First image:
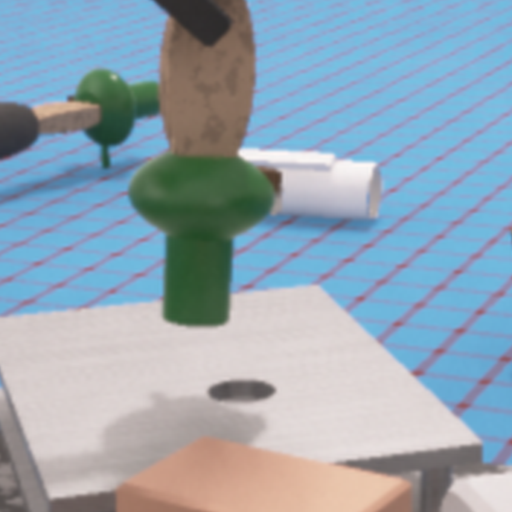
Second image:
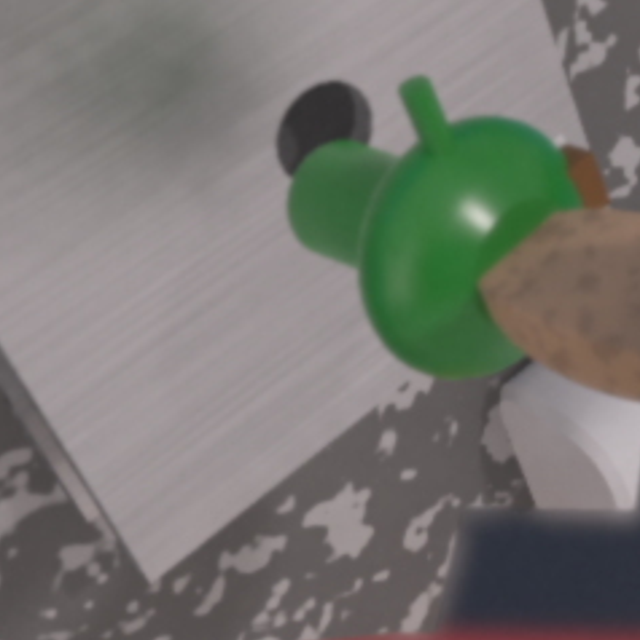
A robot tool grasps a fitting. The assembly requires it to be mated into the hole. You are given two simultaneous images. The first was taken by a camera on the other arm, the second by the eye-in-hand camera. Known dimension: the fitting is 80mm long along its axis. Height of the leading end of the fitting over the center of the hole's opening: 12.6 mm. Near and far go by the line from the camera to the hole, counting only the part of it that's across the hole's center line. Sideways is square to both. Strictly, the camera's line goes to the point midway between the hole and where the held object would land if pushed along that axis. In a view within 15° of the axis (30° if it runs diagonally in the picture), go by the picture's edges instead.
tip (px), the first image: (195, 319)
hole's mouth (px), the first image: (241, 391)
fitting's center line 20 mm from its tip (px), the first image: (201, 198)
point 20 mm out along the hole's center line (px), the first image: (237, 276)
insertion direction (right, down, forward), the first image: [0.02, 0.91, 0.40]
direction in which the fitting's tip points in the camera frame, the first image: [-0.06, 0.95, 0.32]
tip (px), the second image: (333, 196)
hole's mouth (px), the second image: (325, 134)
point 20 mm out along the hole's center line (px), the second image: (440, 197)
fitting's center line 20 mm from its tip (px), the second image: (470, 245)
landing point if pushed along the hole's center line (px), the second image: (264, 155)
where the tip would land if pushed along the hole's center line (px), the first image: (198, 391)
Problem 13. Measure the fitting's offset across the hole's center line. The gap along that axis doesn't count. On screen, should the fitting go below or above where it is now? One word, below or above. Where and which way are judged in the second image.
above
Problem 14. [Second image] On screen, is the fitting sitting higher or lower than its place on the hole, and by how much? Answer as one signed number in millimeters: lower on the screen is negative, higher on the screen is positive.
-5.0 mm
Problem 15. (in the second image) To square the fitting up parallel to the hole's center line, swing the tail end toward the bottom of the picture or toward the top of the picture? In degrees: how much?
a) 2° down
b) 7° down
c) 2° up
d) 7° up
b
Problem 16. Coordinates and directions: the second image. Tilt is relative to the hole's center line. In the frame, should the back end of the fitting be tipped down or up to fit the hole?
down
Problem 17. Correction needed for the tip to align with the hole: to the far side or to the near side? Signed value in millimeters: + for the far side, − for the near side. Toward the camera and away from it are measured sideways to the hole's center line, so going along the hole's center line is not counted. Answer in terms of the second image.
5.2
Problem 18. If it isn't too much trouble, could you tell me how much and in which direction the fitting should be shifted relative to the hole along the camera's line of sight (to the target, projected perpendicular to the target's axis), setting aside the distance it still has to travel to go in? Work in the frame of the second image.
5.2 mm away from the camera
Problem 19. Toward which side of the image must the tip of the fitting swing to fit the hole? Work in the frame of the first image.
Right
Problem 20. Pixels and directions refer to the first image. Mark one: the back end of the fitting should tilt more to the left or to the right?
left
